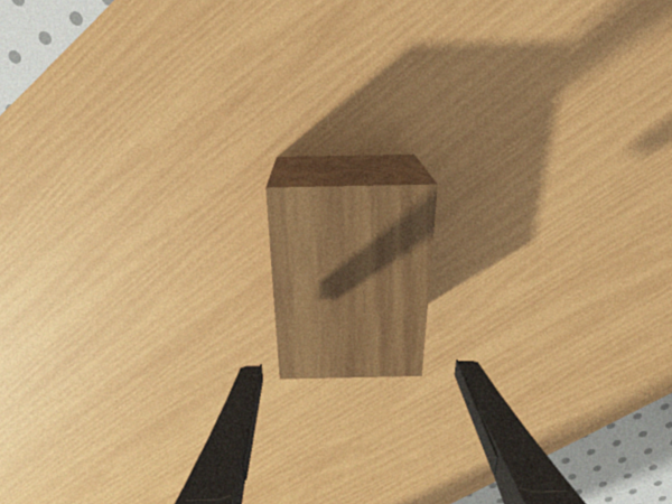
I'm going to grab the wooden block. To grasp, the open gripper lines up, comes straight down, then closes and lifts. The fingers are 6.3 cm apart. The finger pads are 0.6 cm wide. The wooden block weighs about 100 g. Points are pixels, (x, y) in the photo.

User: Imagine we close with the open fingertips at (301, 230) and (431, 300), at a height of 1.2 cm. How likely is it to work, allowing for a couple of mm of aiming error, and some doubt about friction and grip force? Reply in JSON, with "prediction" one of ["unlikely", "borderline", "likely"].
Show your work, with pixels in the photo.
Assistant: Way in: a finger hits the wooden block at (302, 255).
Answer: {"prediction": "unlikely"}
